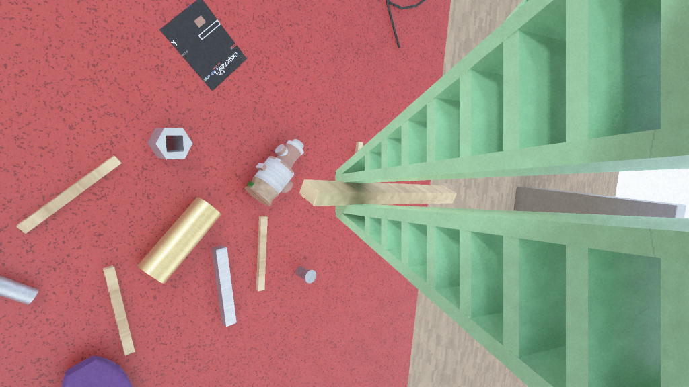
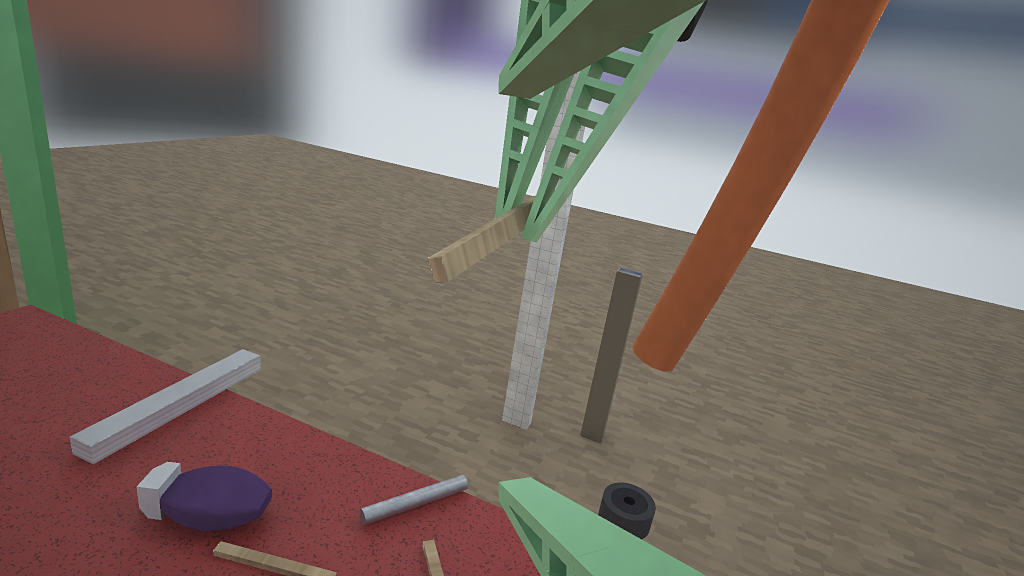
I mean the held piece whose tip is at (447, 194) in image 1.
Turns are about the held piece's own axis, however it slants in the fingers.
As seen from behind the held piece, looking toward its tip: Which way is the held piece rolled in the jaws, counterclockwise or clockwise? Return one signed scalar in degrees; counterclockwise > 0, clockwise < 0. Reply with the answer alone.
-29

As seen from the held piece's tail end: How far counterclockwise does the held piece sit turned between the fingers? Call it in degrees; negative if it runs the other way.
-29

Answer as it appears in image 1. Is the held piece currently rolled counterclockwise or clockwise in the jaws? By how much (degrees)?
29° clockwise

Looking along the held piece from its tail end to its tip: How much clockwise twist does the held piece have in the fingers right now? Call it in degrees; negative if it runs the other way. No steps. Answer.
29
